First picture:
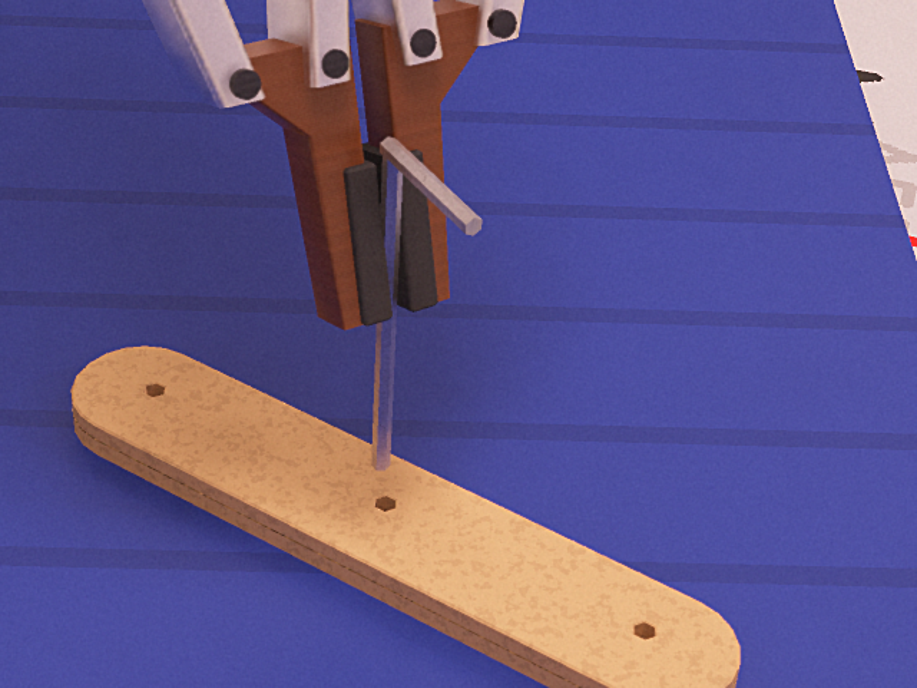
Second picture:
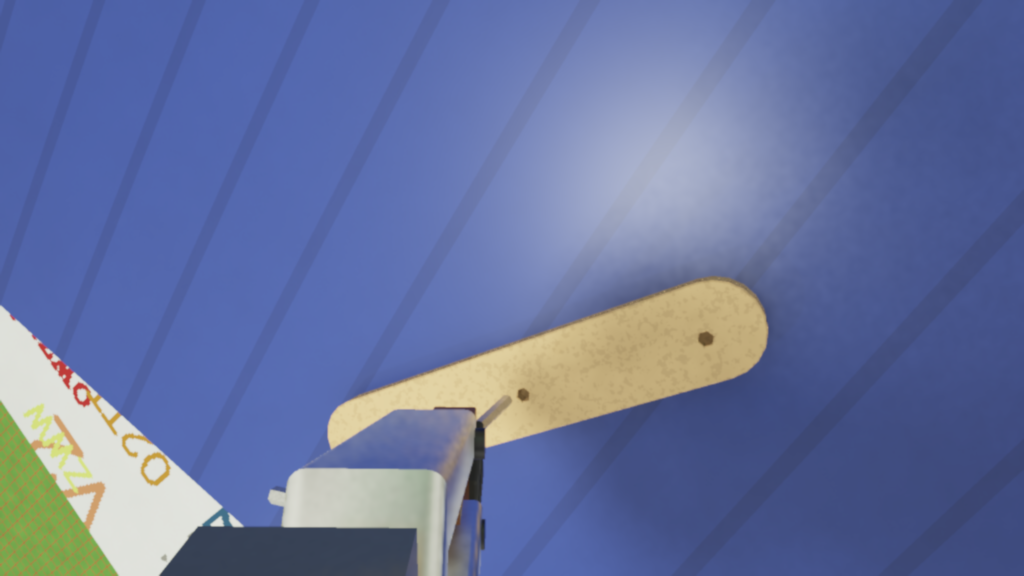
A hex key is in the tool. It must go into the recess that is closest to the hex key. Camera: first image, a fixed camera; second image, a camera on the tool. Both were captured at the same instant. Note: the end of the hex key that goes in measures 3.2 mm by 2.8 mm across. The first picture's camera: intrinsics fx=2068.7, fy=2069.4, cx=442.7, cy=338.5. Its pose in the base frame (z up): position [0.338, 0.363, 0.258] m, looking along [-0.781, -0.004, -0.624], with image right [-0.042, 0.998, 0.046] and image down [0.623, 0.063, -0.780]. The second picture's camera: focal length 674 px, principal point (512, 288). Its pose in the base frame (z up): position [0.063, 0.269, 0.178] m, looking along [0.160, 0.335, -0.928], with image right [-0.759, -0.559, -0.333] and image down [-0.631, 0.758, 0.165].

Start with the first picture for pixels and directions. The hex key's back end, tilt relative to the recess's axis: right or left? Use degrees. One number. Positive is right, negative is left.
0

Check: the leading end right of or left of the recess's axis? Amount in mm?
1.1 mm left

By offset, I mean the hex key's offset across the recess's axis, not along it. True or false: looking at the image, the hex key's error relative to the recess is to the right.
False

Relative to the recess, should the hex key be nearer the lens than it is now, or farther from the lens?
Farther

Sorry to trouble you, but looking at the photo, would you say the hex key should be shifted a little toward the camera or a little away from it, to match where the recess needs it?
away
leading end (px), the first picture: (380, 465)
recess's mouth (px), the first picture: (385, 502)
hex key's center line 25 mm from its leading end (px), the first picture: (385, 353)
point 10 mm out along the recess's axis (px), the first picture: (387, 460)
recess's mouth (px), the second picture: (523, 395)
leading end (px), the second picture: (507, 399)
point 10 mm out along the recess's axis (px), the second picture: (511, 406)
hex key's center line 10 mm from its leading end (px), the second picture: (493, 412)
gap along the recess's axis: 10.4 mm
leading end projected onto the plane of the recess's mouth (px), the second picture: (519, 387)
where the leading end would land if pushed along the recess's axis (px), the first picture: (379, 510)

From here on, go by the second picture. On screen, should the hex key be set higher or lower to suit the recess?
lower

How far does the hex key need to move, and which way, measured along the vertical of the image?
2.0 mm toward the bottom
